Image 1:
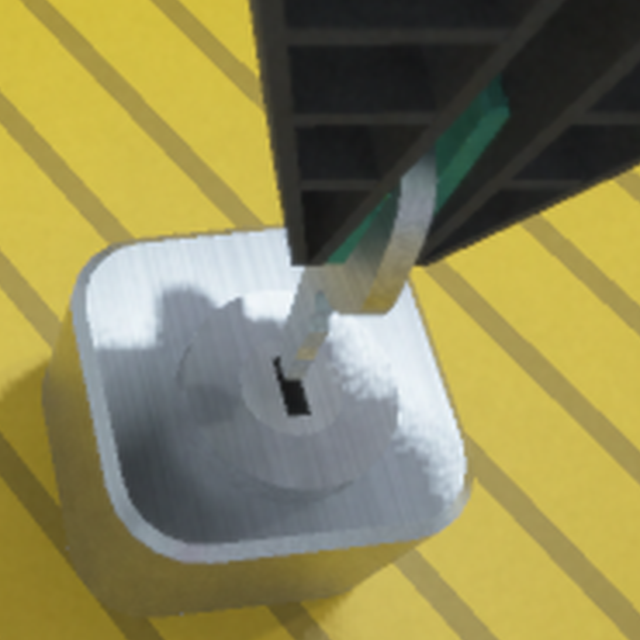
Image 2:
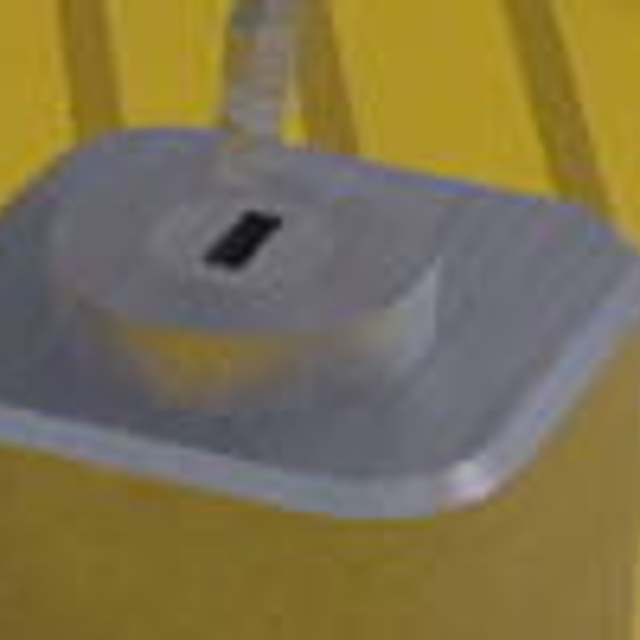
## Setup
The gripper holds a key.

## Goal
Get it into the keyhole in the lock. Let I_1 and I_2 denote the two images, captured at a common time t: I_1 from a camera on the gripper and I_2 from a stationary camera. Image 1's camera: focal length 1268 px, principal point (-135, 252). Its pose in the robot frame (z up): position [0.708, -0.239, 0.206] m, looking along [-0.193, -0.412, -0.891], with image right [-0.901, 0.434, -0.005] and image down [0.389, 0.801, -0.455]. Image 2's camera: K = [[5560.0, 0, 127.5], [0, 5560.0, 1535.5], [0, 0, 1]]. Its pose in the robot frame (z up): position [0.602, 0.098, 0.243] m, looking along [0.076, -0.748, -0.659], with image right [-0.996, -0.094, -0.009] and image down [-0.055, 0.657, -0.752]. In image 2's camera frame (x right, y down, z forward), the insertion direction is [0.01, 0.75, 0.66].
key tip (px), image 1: (292, 372)
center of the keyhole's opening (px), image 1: (291, 386)
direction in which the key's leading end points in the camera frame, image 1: [0.00, 0.73, 0.68]
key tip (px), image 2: (231, 181)
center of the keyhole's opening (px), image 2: (243, 240)
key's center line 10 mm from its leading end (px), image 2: (257, 43)
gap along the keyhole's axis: 4.4 mm
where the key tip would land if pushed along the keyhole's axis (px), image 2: (231, 236)
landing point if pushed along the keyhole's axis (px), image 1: (282, 384)
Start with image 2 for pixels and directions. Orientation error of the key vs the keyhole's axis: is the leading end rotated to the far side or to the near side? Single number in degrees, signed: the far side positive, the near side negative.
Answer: -17
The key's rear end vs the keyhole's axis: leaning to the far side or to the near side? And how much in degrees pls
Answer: 17° to the far side
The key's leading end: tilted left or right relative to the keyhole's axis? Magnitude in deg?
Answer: 10° left
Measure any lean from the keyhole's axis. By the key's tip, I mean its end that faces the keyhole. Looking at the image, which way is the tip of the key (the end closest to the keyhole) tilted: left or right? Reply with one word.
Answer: left
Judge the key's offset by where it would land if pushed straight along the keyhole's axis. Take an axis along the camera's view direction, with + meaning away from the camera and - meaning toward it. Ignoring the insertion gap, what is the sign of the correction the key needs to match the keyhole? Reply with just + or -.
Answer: -
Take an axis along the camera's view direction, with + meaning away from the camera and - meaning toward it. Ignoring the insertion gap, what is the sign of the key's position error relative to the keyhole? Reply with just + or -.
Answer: +
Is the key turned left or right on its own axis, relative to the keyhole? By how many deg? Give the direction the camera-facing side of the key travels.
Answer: 7° left
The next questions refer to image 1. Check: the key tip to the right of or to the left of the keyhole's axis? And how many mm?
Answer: 1.1 mm left
